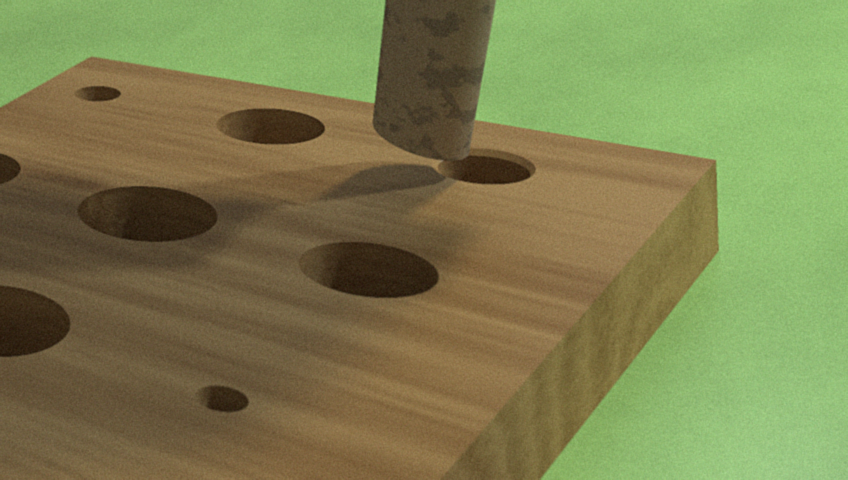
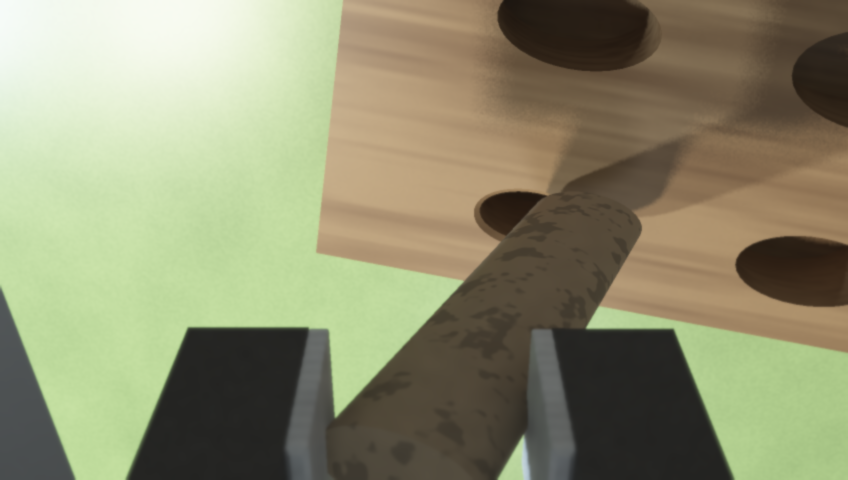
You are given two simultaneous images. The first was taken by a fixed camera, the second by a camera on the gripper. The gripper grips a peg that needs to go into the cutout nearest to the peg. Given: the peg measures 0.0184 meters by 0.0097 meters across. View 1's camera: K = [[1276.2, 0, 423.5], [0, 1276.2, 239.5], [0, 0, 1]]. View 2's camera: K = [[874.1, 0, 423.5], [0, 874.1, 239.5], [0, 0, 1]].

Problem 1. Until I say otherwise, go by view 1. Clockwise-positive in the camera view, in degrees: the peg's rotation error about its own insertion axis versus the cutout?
-9°
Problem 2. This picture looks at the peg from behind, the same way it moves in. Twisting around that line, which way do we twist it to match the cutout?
Clockwise.
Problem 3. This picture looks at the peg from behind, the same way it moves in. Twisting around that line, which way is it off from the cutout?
Counterclockwise.
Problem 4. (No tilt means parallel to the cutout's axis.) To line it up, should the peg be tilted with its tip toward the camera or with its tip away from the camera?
Tilt it 14° with its tip toward the camera.
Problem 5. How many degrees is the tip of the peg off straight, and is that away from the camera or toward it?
14°, away from the camera
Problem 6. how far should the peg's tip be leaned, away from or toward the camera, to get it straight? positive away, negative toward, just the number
-14°
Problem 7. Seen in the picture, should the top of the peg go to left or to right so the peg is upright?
left
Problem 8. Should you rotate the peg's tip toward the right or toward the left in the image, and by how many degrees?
Toward the right, 14°
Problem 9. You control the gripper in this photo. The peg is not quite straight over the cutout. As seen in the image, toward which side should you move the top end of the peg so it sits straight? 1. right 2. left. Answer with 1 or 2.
2
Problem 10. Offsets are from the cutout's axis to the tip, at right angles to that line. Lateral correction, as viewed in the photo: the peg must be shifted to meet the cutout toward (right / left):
Right
